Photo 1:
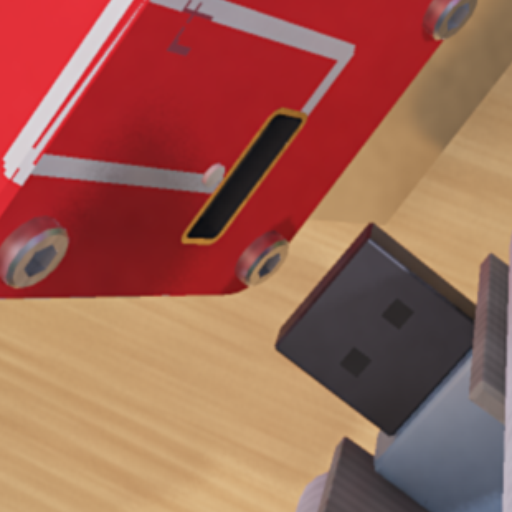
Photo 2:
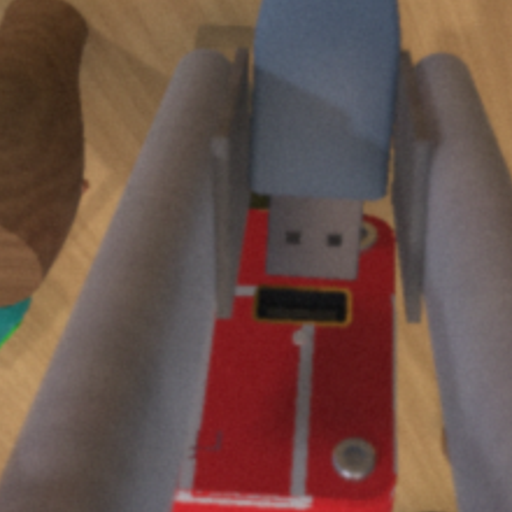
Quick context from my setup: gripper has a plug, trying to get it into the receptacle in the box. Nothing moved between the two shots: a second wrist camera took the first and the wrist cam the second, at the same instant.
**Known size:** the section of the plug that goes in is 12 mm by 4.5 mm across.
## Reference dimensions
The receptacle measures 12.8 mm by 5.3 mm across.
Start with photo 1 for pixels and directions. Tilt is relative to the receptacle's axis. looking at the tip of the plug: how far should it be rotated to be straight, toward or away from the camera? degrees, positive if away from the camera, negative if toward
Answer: +26.0°
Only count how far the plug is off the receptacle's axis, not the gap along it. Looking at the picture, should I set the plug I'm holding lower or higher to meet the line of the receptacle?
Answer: higher
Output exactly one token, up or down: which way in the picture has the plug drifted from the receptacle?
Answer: down
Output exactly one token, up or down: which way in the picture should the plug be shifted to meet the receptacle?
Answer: up
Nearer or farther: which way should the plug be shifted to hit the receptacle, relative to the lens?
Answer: Farther
